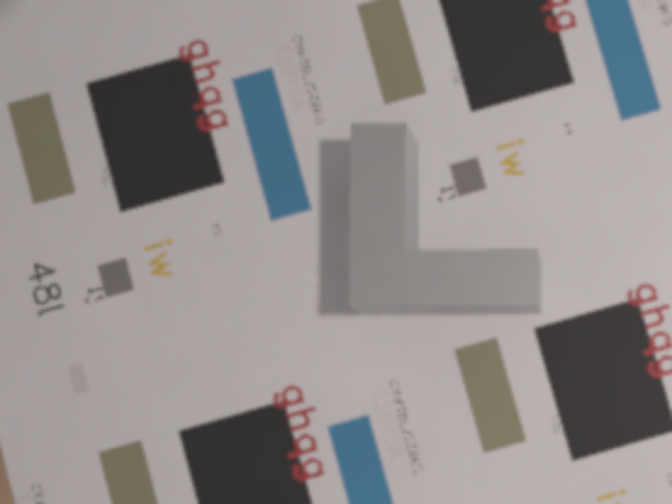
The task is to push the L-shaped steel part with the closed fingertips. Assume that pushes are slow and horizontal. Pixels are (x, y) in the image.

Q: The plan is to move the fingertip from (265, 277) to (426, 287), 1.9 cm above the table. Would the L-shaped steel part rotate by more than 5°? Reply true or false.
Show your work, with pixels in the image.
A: In the image, it goes mostly right.
The center of mass is at (423, 247). Projected to the push's height, it's at (420, 243).
The push's line passes below the center of mass.
Pushing right, below the center of mass, turns it counterclockwise.
Answer: true
